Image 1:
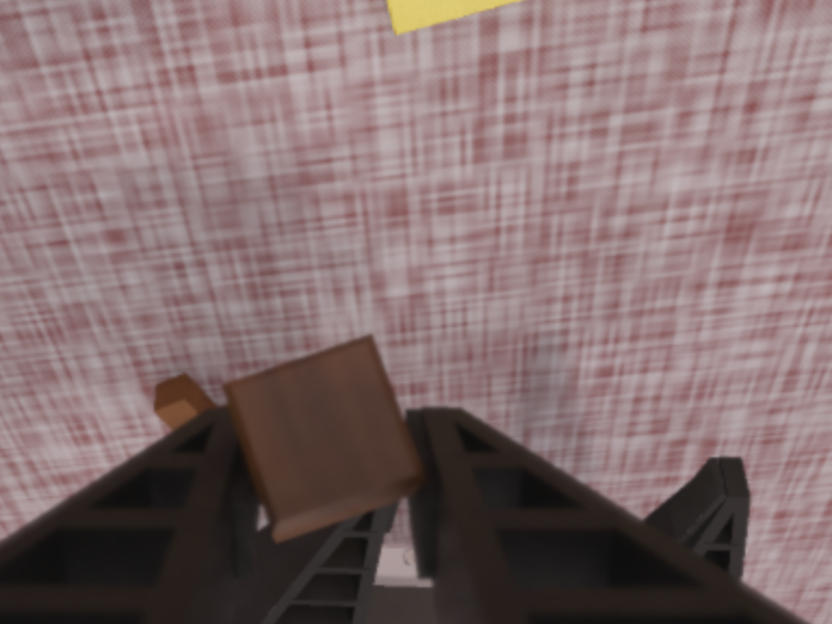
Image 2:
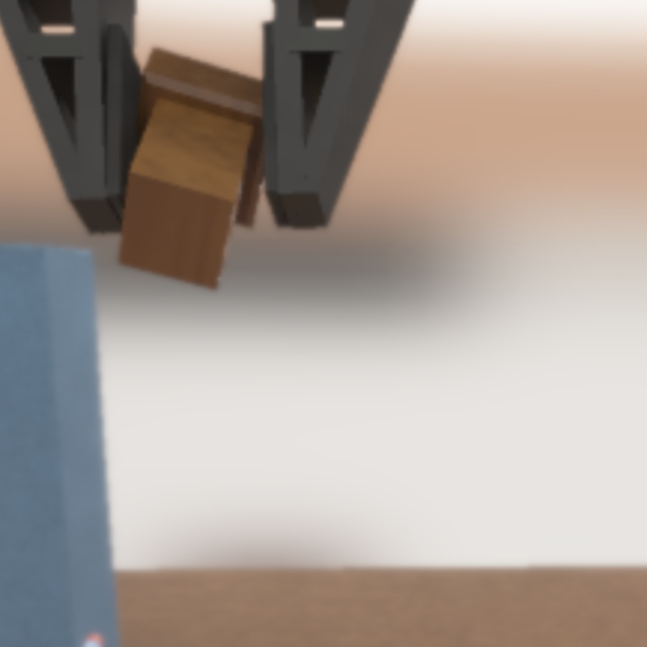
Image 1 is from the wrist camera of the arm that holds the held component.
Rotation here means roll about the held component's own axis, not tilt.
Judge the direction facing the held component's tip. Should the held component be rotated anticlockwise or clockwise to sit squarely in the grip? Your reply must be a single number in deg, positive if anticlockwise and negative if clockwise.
+19
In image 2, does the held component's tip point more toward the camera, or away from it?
toward
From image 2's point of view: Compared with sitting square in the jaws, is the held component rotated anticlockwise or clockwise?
clockwise
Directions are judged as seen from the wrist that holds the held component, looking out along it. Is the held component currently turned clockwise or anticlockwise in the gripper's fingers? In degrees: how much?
anticlockwise, 19 degrees
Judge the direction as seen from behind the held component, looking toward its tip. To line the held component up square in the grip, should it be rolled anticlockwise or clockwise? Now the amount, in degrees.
clockwise, 19 degrees
